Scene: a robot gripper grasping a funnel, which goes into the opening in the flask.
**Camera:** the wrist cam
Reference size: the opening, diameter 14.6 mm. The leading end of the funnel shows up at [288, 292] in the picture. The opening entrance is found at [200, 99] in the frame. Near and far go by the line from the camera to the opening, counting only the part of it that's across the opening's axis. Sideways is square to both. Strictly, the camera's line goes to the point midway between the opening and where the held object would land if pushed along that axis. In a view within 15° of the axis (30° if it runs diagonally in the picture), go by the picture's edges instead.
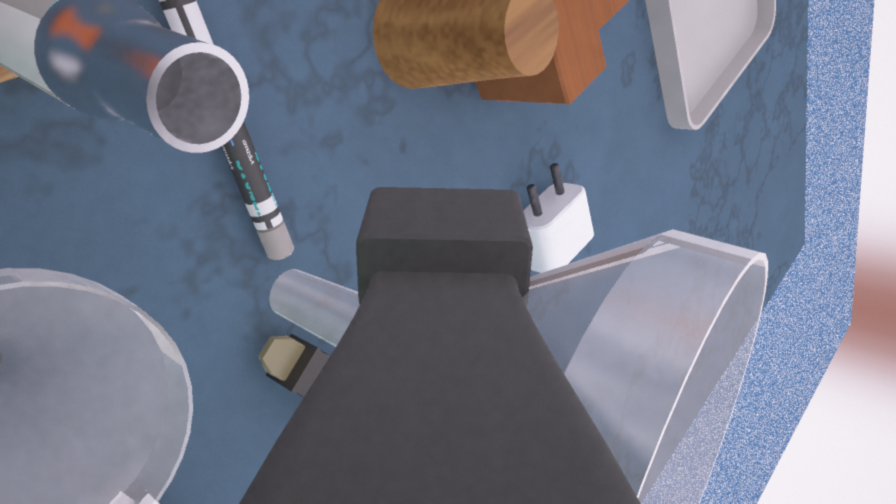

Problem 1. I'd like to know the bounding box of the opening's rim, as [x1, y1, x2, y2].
[155, 52, 241, 144]
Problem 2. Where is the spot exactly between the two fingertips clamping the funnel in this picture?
[441, 353]
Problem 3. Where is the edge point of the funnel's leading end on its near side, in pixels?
[272, 285]
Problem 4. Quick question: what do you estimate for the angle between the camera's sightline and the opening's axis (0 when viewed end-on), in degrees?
31
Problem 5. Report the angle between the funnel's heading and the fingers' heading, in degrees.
54
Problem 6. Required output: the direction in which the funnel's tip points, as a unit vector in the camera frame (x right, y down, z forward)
[-0.80, -0.29, 0.52]
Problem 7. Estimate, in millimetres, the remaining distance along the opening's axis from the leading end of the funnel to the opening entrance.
12 mm
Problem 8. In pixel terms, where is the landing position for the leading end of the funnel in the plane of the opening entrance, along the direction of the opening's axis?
[252, 267]
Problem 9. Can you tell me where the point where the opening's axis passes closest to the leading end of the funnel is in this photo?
[241, 117]
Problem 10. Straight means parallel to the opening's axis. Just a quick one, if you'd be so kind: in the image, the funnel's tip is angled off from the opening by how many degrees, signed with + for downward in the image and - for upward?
+6°
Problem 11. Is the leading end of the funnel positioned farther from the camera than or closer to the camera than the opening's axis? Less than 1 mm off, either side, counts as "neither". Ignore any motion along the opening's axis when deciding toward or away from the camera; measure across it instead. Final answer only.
Farther
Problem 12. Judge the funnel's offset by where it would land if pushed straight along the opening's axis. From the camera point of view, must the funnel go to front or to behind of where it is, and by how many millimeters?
To front, 27 mm
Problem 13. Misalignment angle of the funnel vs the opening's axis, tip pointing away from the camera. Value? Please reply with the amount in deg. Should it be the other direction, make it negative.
-2
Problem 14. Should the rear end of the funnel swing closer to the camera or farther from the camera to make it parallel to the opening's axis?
Closer
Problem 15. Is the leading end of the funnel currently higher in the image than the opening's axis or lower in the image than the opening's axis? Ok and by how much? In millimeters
21 mm lower
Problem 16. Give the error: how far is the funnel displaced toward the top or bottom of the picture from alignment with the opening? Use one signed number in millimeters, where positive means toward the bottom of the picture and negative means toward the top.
+21 mm
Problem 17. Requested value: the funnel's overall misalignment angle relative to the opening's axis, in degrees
7
